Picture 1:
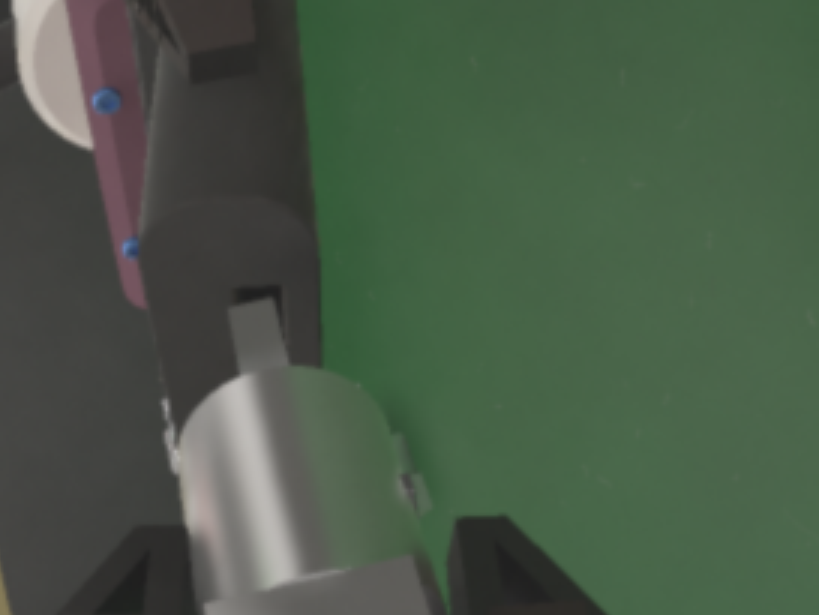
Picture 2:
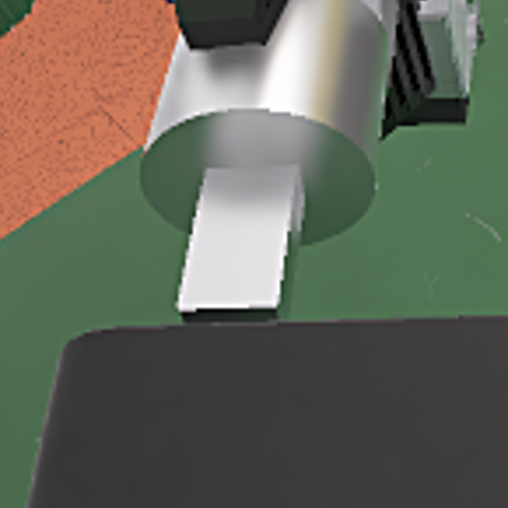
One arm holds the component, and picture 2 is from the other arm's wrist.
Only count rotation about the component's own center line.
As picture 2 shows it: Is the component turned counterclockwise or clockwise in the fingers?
clockwise

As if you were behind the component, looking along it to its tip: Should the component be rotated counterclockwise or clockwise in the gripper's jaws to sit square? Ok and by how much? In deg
7 deg clockwise

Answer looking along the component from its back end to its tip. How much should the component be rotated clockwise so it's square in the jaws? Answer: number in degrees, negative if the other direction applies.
7

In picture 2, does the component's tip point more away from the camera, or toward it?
toward

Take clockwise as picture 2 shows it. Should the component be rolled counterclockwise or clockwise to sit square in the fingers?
counterclockwise
